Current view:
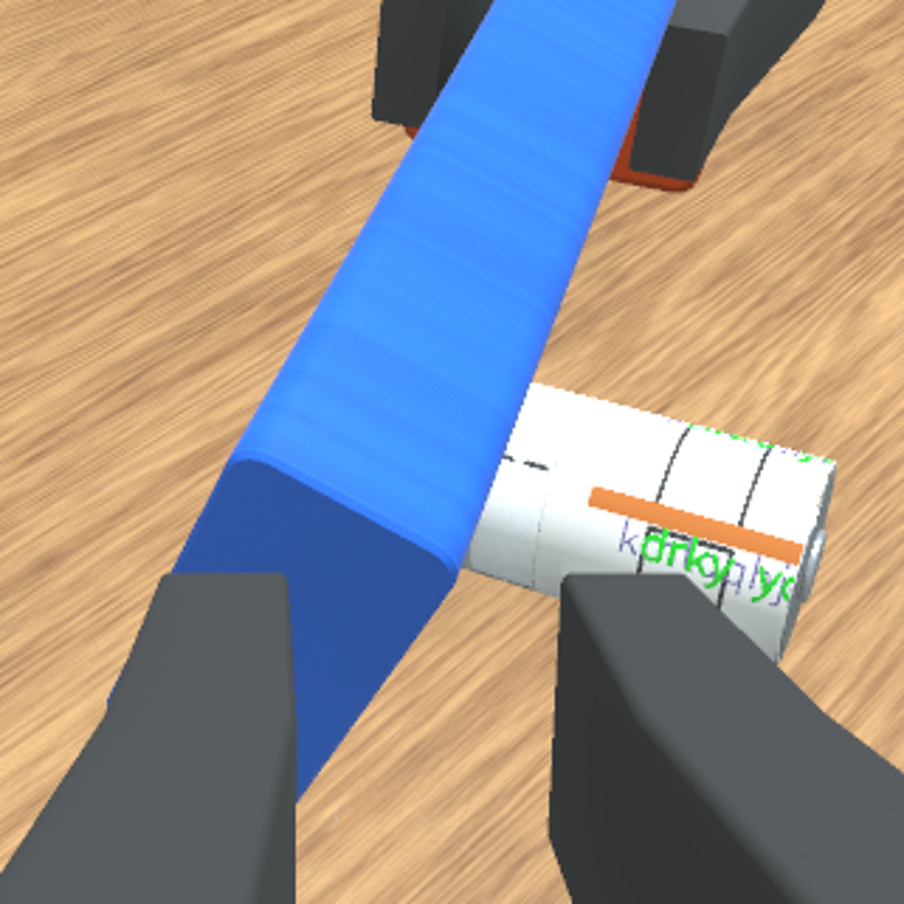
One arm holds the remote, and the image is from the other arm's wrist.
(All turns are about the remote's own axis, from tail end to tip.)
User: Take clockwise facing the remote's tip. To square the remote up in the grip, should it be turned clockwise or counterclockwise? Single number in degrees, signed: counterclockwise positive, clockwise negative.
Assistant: 19
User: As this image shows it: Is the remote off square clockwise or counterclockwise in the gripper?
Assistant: clockwise
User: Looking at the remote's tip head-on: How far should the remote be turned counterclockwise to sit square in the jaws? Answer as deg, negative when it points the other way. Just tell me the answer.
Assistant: 19
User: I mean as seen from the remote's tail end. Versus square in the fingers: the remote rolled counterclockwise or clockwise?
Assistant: counterclockwise
